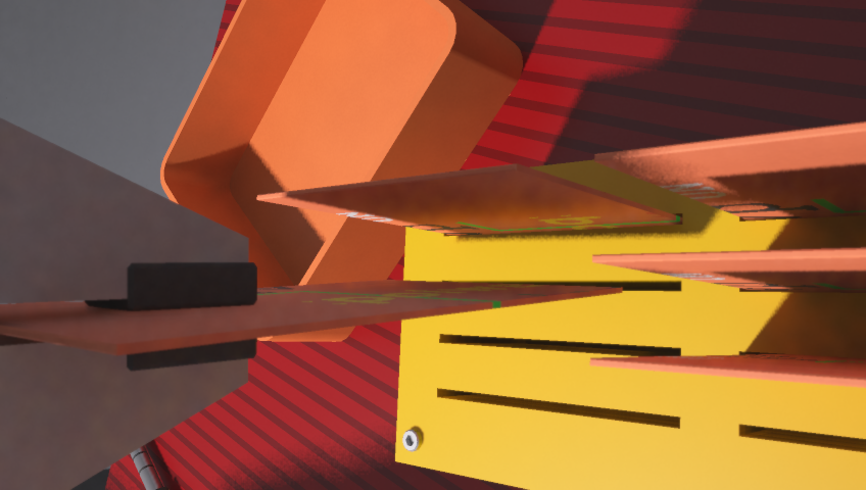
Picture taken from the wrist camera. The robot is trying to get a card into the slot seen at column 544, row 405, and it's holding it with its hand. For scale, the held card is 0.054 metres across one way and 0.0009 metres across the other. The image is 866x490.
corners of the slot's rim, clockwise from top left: (438, 388), (678, 416), (678, 428), (438, 397)
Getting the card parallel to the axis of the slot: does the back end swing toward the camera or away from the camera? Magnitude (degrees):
1° toward
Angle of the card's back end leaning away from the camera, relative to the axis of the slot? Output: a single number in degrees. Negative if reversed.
1
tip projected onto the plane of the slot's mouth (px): (533, 289)
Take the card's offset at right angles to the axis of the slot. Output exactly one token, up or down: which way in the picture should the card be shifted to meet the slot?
down
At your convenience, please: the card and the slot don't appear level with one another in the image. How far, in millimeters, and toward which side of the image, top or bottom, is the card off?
Toward the top, 23 mm
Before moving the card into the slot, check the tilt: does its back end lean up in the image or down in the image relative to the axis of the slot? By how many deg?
6° down
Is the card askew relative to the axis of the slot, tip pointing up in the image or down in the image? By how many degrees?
6° up
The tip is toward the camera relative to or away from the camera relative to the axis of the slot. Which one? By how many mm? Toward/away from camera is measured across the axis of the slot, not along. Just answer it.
2 mm away
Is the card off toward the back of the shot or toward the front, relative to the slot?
Toward the back
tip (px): (490, 285)
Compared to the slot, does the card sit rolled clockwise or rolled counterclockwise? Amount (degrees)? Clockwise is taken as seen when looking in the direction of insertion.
1° clockwise
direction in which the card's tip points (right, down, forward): [0.66, -0.01, 0.76]
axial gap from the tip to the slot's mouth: 15 mm
